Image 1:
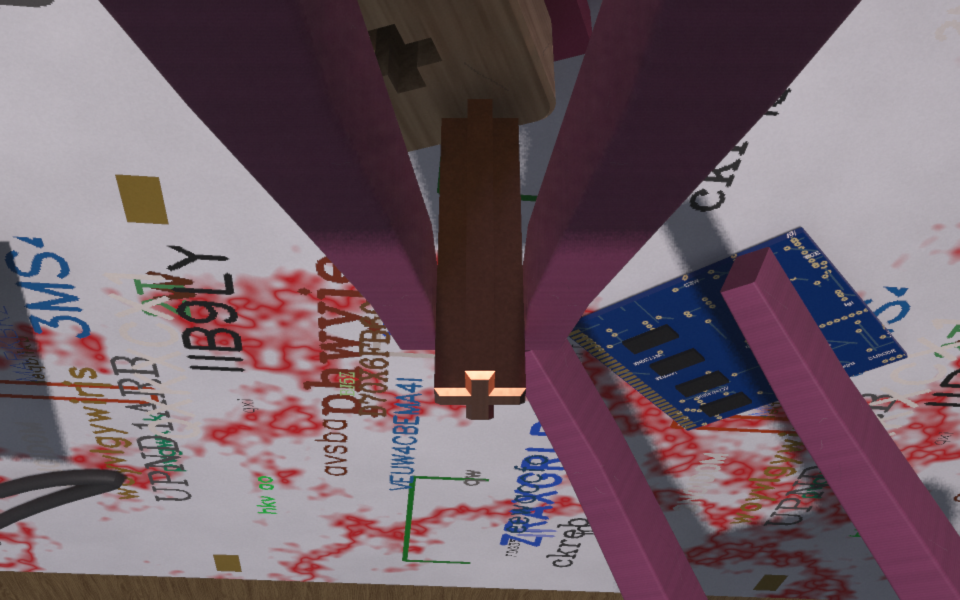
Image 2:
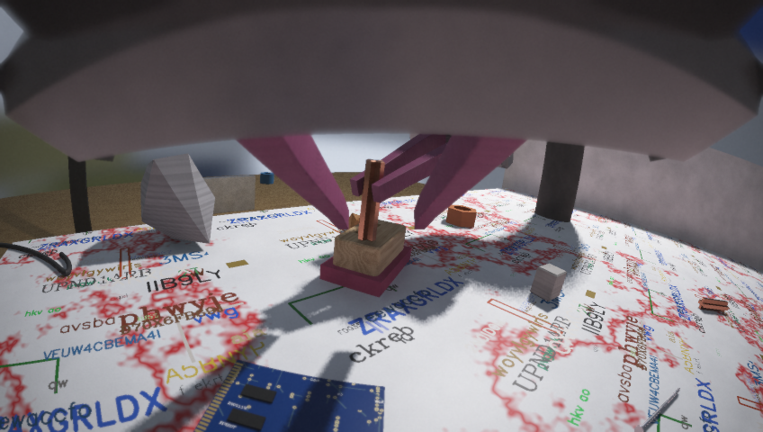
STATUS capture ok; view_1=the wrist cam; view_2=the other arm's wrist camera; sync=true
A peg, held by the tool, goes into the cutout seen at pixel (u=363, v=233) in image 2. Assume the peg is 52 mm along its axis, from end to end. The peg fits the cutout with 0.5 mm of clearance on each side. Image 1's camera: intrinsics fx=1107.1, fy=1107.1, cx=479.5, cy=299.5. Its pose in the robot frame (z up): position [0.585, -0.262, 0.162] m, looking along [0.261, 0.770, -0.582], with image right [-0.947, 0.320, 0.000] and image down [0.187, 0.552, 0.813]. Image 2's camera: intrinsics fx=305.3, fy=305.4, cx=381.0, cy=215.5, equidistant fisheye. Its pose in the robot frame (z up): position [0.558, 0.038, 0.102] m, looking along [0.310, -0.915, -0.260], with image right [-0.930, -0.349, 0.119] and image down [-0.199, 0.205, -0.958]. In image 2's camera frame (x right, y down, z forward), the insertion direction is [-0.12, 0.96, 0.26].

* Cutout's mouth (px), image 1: (396, 59)
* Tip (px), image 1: (480, 123)
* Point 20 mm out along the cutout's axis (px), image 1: (390, 154)
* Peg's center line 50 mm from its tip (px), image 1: (480, 387)
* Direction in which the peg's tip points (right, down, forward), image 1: [0.00, -0.81, 0.58]
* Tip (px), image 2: (366, 238)
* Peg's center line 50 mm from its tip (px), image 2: (375, 163)
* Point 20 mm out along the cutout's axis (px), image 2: (366, 206)
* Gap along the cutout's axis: 2 mm
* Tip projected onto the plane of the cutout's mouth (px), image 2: (366, 242)
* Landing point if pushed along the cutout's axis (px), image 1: (480, 112)
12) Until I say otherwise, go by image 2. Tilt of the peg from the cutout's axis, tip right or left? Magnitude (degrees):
0°
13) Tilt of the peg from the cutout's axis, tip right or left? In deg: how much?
0°
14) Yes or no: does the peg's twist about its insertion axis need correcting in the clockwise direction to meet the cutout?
No
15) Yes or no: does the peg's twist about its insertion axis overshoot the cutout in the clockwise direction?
Yes
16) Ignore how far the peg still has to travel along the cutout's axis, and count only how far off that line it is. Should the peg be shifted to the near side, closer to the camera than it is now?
No
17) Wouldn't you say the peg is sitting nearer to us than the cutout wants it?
Yes
